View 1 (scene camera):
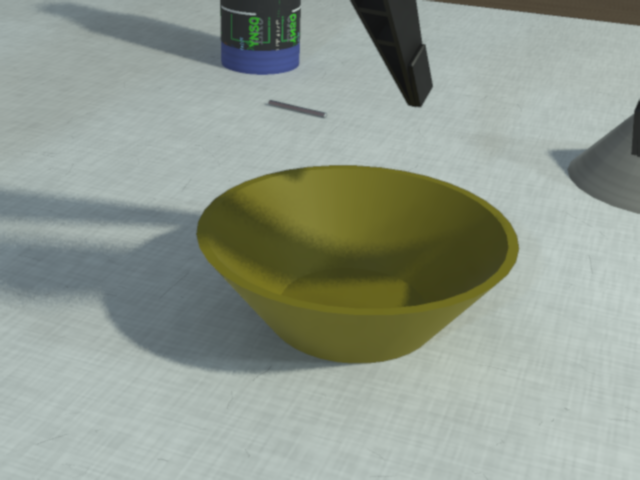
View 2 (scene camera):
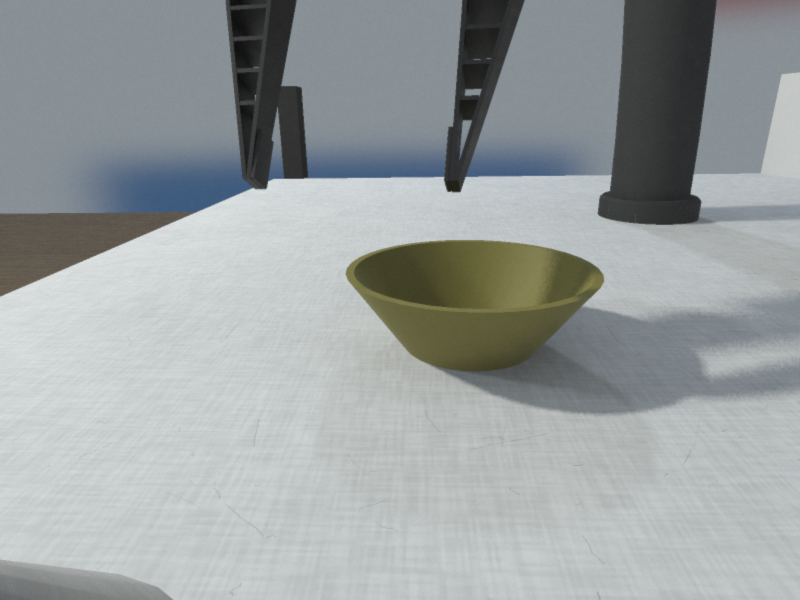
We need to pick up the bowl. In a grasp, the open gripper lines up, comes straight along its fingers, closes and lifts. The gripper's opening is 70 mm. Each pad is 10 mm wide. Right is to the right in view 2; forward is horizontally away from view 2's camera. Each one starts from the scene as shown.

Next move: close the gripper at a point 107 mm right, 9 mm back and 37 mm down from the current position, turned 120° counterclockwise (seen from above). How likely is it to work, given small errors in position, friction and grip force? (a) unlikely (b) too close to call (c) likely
a

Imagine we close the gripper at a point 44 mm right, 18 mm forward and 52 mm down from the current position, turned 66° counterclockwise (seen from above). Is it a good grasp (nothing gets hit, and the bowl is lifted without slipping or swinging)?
No

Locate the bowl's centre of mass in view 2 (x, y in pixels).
(469, 310)
